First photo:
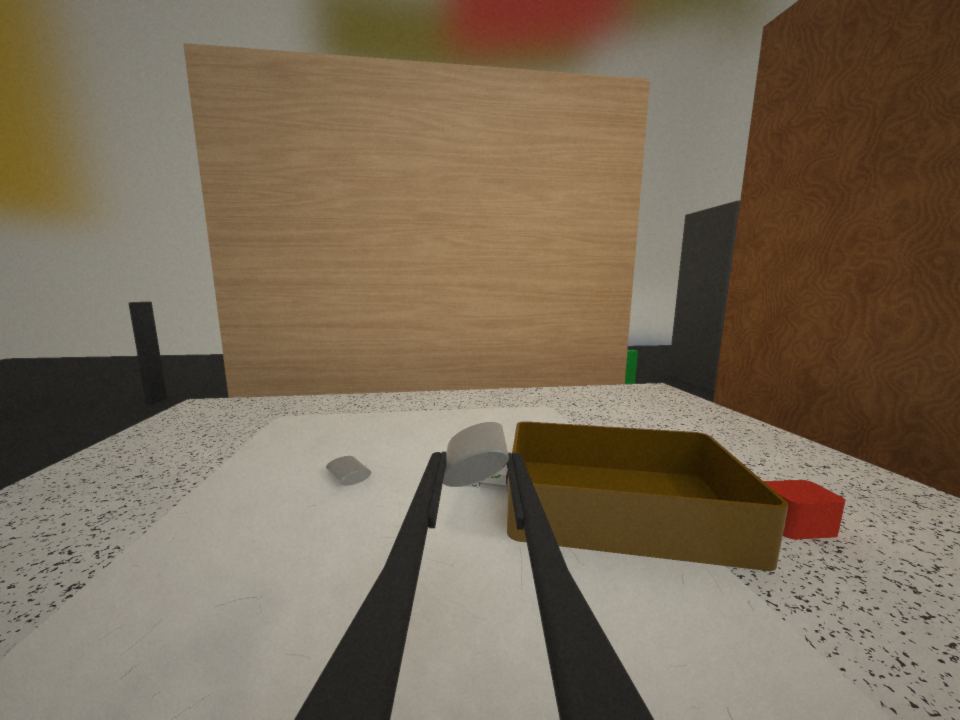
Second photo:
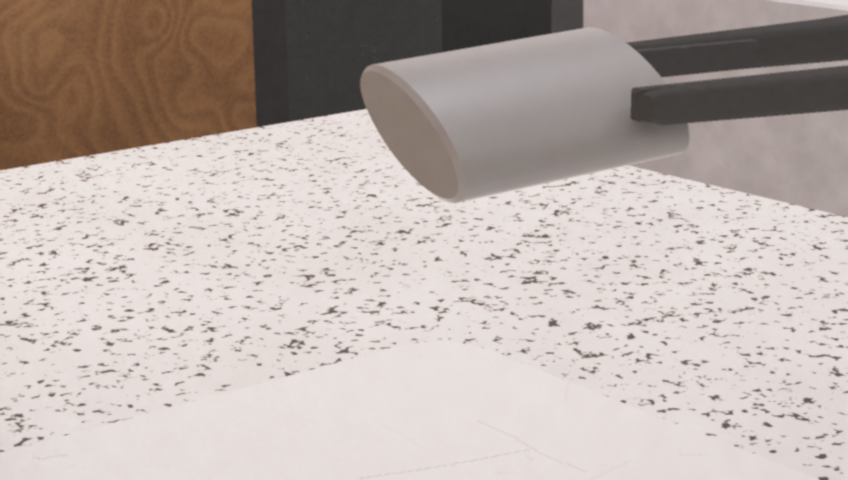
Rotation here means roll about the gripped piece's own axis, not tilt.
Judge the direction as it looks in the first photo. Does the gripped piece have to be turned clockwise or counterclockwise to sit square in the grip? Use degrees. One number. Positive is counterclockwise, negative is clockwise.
-23
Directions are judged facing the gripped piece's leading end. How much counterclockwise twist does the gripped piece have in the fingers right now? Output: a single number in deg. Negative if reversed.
-23
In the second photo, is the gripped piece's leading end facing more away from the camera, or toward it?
toward
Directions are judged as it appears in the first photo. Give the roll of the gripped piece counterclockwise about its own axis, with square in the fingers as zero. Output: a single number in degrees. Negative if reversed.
23
